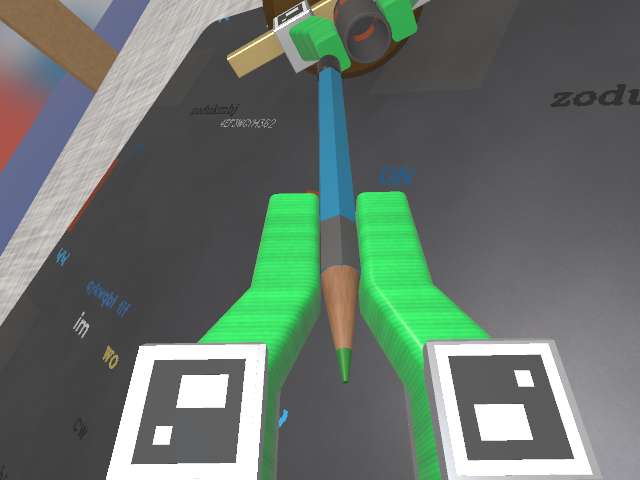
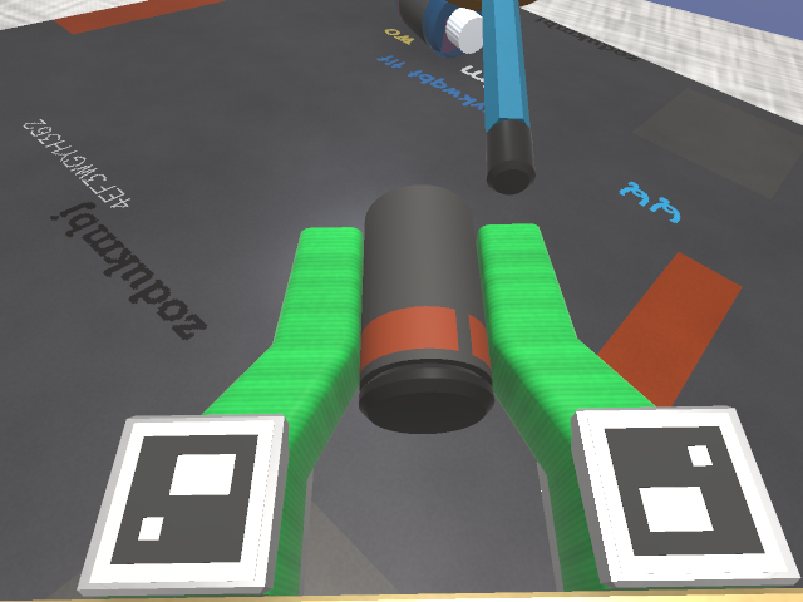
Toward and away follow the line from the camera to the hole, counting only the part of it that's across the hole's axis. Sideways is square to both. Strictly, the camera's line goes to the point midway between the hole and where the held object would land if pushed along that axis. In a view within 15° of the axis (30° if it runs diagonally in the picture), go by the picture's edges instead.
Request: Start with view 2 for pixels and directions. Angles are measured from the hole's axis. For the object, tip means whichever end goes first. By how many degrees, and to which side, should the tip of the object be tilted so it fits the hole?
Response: 5° to the right

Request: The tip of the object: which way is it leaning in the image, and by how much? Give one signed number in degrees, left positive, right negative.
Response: 5°

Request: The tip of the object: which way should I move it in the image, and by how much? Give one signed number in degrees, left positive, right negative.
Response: -5°

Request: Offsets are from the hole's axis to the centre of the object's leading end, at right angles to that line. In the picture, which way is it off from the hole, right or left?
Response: right
